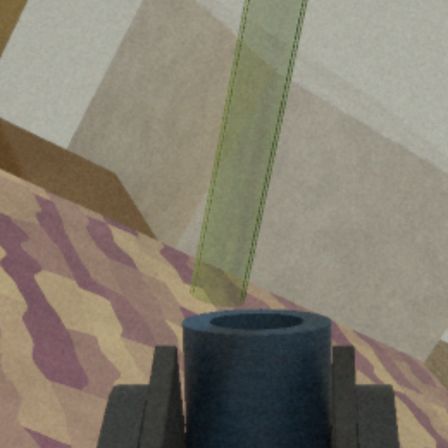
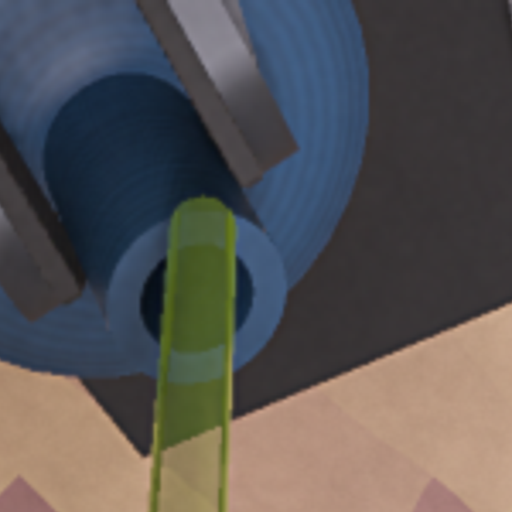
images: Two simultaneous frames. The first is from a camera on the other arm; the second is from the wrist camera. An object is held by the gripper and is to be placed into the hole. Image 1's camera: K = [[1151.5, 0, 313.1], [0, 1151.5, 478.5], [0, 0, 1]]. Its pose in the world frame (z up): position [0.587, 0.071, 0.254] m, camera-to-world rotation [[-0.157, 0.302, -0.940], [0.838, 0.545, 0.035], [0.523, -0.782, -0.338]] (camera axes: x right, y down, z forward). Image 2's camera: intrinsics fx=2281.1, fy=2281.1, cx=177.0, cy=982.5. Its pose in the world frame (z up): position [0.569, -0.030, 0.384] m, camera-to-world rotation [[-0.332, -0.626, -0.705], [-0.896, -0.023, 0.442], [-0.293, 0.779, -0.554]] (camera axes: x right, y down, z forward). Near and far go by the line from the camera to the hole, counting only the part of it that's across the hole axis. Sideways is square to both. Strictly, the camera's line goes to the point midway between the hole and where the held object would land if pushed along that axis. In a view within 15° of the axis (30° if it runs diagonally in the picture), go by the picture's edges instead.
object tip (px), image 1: [217, 297]
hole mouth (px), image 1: [257, 321]
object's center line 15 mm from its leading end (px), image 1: [245, 153]
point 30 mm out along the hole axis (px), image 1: [252, 33]
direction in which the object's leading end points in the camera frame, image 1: [-0.22, 0.88, 0.42]
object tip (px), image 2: [203, 229]
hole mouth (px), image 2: [197, 299]
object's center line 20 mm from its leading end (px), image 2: [197, 340]
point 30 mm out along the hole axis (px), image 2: [283, 470]
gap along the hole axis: 4 mm
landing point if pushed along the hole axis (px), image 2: [192, 209]
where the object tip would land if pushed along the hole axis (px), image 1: [218, 333]
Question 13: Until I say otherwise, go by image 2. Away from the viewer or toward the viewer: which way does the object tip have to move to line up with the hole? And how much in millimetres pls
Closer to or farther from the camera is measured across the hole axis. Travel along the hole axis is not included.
away, 8 mm
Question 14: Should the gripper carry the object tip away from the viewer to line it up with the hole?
yes
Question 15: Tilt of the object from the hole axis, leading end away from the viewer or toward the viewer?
away
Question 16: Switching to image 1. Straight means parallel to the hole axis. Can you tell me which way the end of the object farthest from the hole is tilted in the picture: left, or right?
Right
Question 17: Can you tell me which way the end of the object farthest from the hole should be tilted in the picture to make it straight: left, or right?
Left
